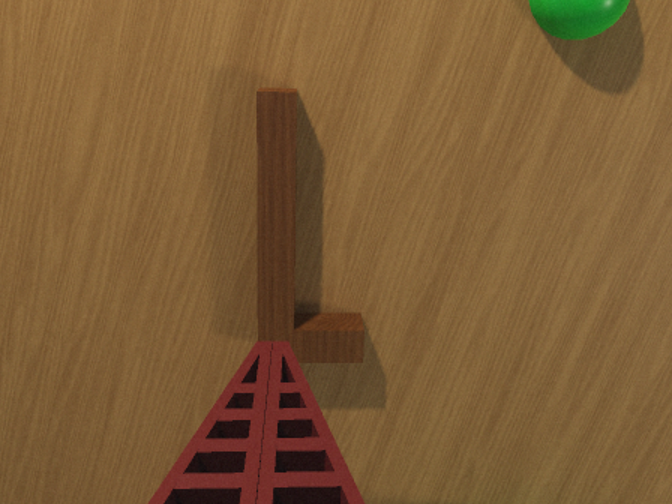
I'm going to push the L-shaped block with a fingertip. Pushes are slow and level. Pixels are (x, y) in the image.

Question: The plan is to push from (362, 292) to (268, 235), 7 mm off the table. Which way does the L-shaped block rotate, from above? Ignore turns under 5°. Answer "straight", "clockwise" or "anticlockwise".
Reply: straight
